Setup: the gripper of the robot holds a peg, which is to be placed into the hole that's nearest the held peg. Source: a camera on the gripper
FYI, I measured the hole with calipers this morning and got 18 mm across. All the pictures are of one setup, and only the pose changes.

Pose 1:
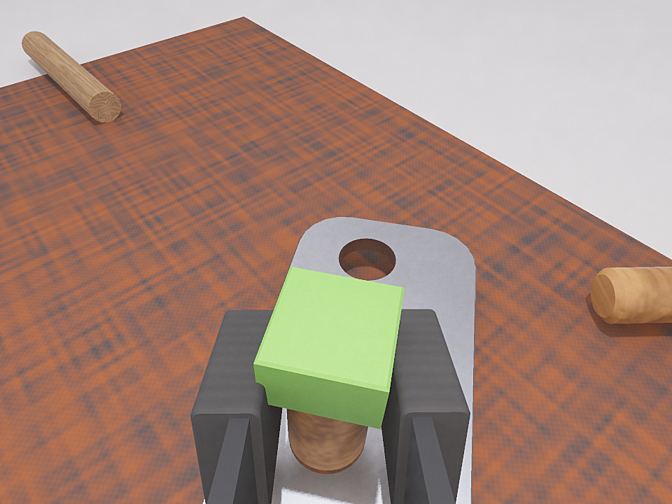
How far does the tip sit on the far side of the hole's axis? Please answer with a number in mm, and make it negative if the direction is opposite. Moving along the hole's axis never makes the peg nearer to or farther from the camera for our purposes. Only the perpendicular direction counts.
-2.9

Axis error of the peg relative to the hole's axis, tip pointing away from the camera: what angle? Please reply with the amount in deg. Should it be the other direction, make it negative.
-1

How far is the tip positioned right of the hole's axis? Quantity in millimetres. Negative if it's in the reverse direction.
-0.1
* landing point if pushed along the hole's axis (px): (327, 446)

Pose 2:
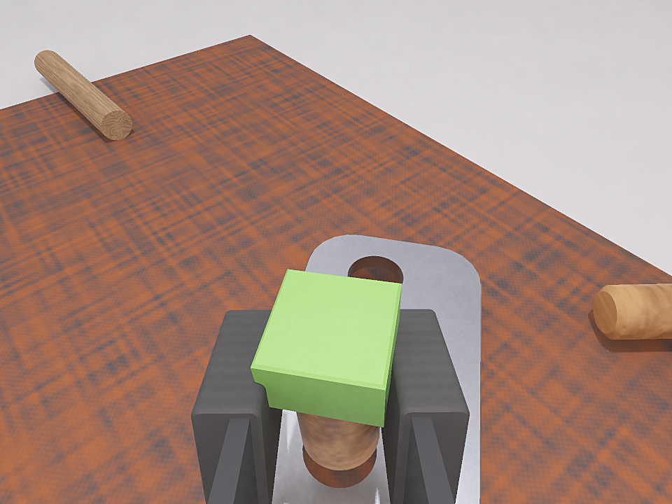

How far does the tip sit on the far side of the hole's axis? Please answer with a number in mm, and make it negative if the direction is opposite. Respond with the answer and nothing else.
-2.1

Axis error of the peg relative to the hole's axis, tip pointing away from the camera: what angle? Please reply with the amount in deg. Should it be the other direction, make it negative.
0

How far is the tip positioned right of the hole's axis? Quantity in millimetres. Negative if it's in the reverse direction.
0.2
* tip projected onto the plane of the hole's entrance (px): (340, 457)

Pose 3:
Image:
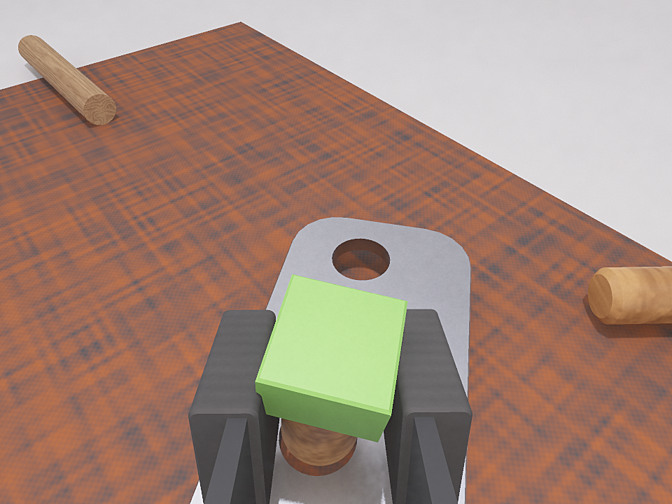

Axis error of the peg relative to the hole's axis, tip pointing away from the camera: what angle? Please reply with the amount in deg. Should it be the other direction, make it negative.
6

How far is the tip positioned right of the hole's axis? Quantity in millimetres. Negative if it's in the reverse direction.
0.3
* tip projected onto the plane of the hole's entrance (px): (319, 435)
